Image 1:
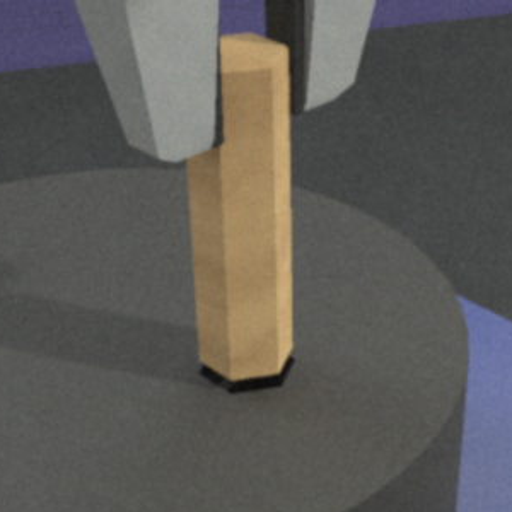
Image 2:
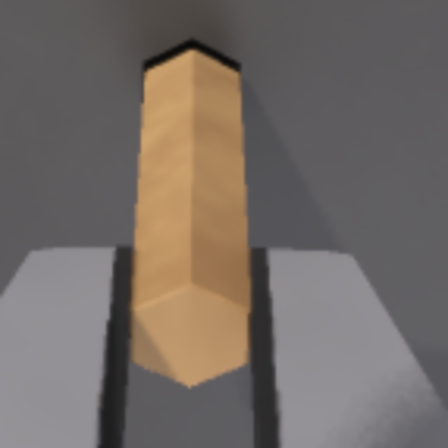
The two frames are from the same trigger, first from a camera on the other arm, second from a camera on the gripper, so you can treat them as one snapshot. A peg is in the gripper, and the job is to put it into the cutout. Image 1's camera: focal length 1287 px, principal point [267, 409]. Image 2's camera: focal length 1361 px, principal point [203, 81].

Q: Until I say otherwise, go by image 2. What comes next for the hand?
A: It's lined up and straight, so slide it straight in.
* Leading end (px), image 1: [246, 355]
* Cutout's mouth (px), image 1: [247, 366]
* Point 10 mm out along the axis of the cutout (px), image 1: [244, 290]
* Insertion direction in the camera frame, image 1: [0.02, 0.80, 0.59]
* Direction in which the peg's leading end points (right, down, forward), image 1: [0.02, 0.80, 0.59]
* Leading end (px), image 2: [192, 94]
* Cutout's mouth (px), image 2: [191, 87]
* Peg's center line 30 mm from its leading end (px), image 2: [190, 292]
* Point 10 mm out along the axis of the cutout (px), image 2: [191, 143]
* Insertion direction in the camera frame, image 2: [-0.01, -0.52, 0.85]
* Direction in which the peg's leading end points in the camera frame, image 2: [0.00, -0.52, 0.85]
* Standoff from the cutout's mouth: 1.5 mm
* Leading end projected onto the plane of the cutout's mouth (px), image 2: [192, 86]
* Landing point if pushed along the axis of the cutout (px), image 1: [246, 366]
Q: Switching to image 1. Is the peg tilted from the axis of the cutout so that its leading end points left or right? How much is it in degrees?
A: 0 deg
